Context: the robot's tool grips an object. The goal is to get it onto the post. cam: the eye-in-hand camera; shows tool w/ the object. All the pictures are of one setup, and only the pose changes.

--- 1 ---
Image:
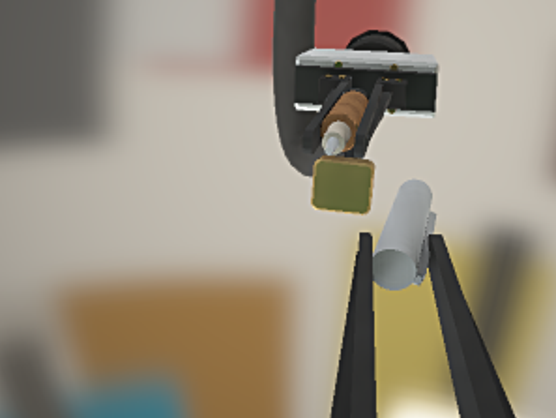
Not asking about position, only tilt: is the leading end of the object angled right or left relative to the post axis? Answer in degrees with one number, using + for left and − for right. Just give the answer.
-6.6

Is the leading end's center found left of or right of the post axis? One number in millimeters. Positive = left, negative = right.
-32

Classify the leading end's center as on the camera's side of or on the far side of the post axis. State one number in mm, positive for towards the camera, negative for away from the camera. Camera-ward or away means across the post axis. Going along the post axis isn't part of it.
-8

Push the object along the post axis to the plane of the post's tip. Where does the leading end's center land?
[415, 194]

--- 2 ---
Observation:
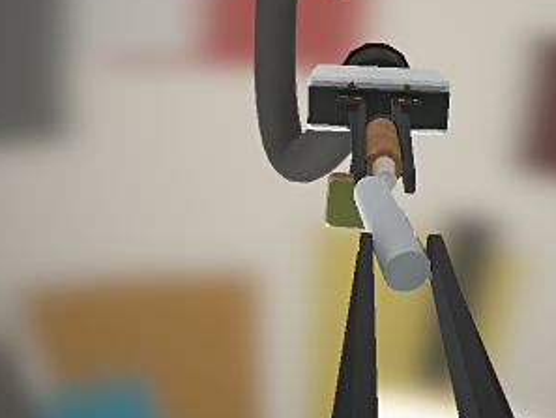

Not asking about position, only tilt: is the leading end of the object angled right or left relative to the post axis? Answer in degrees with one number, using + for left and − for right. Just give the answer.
9.8

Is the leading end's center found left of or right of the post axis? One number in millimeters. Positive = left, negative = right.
5

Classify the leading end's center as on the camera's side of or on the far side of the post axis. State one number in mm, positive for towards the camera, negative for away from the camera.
2

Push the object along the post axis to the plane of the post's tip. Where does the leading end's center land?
[370, 188]

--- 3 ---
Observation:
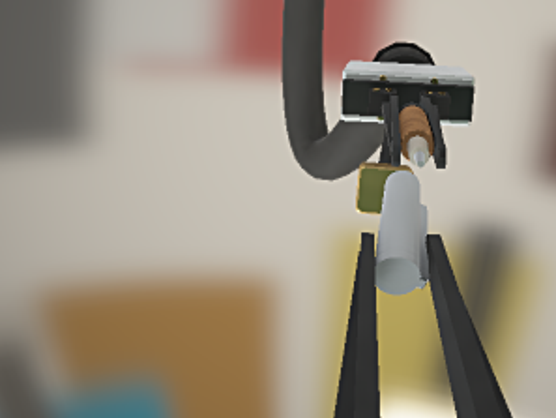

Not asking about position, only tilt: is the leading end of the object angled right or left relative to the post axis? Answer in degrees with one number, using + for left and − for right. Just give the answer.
-3.8

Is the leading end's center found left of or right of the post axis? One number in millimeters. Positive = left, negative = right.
8

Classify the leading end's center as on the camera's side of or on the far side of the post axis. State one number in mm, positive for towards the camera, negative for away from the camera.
2

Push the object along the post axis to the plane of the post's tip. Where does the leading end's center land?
[400, 162]

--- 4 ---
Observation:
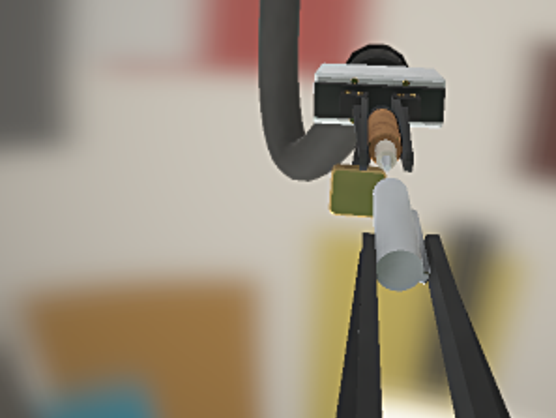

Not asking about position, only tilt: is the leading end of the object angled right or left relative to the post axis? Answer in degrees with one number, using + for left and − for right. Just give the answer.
0.0

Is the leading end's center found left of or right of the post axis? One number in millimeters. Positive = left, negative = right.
0

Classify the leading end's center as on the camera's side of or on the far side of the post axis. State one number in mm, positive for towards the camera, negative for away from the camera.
0

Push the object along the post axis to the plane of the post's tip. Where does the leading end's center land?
[387, 168]

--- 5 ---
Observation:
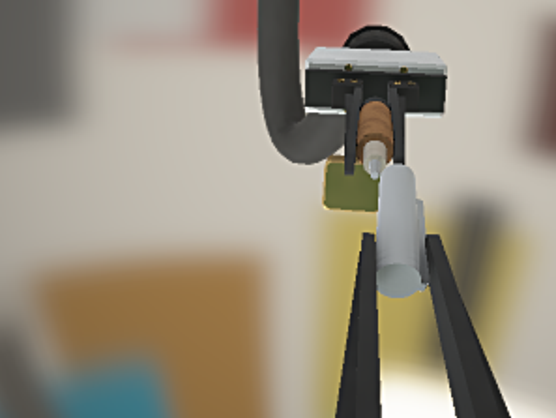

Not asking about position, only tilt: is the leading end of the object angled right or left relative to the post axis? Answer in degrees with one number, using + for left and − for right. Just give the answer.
-2.6

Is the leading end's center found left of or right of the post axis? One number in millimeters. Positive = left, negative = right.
-8

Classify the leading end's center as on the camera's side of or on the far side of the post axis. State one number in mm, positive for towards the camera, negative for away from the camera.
1

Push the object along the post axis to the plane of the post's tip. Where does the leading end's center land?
[396, 172]

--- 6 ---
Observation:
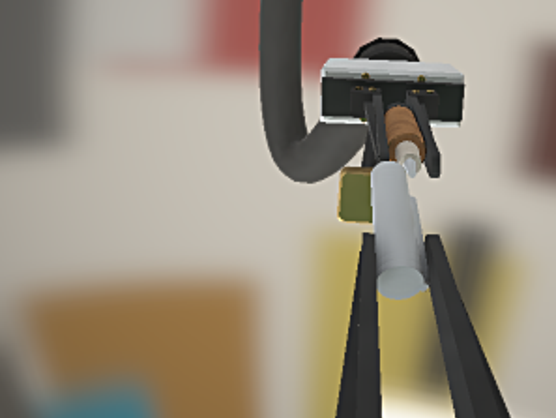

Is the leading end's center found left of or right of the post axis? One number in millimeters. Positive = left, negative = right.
8

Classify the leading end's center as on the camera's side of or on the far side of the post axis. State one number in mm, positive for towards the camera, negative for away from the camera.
2

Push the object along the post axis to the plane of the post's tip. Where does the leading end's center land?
[388, 174]
